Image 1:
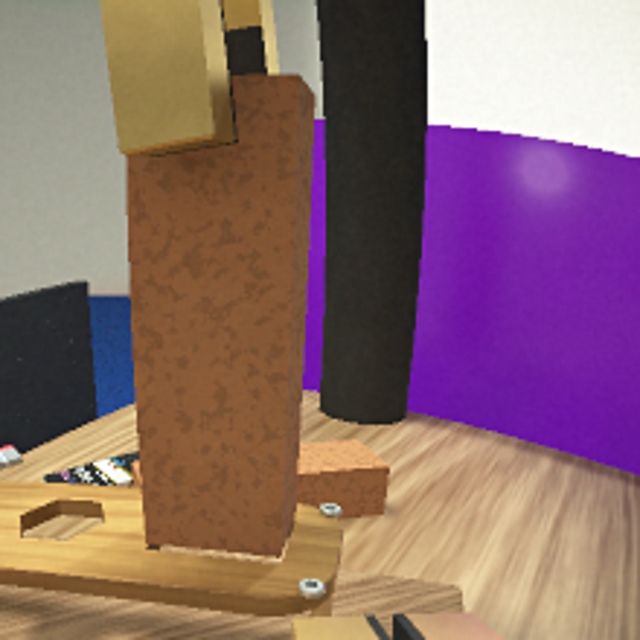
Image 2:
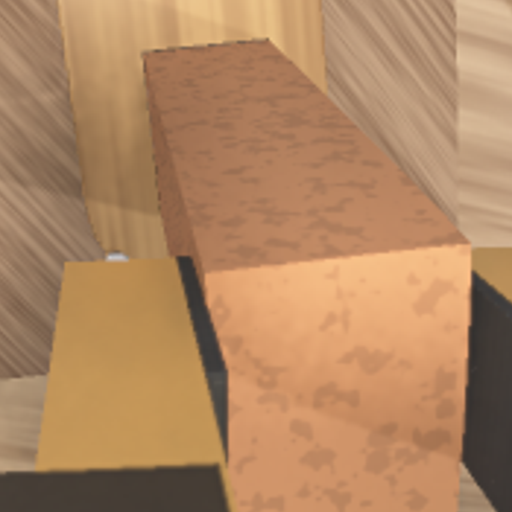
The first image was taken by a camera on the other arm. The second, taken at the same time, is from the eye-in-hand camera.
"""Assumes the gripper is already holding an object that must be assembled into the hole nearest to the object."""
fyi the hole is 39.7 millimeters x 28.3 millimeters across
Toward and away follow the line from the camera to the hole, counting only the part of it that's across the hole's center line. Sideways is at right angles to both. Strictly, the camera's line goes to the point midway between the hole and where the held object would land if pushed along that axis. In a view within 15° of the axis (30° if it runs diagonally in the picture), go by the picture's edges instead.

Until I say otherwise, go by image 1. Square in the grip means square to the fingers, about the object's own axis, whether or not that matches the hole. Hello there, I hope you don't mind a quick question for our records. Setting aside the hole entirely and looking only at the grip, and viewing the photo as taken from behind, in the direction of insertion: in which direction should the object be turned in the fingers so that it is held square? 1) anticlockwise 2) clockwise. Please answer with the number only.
2
